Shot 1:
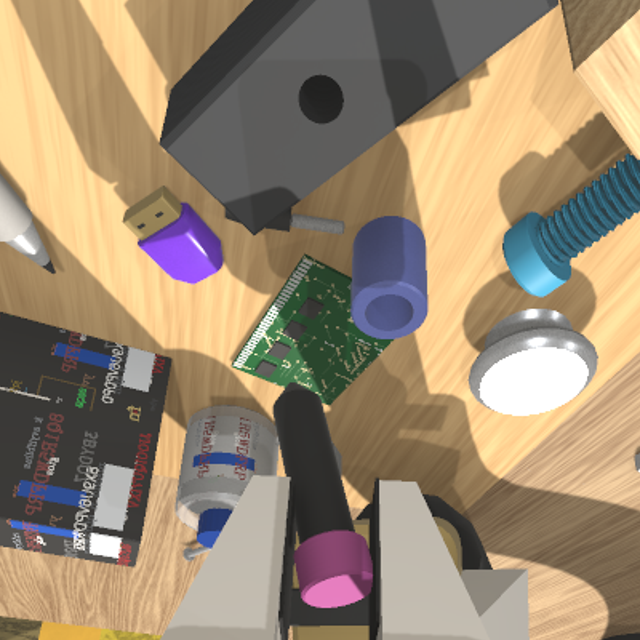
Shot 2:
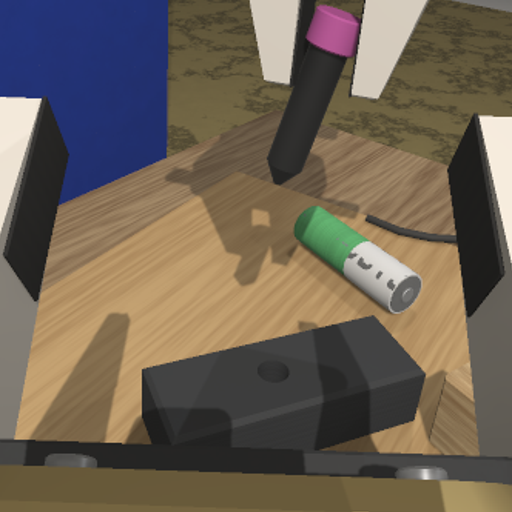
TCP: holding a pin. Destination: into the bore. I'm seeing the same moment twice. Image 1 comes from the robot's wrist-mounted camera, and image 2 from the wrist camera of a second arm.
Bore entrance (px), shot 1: (321, 100)
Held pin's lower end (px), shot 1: (292, 385)
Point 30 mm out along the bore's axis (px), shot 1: (315, 184)
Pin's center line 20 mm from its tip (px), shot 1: (309, 460)
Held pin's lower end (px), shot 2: (277, 183)
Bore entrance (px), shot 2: (273, 371)
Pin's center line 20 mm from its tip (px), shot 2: (302, 119)
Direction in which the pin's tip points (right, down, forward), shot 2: [-0.32, 0.85, 0.42]
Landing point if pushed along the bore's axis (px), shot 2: (256, 389)
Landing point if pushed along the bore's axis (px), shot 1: (310, 142)
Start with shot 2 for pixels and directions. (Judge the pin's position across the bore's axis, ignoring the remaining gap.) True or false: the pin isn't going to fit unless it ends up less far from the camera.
False
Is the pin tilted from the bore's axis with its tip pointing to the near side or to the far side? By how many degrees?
Near side, 3°
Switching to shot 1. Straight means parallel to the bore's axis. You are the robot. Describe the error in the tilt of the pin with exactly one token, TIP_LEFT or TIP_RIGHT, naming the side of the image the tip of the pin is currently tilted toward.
TIP_LEFT
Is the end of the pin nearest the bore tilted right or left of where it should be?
left
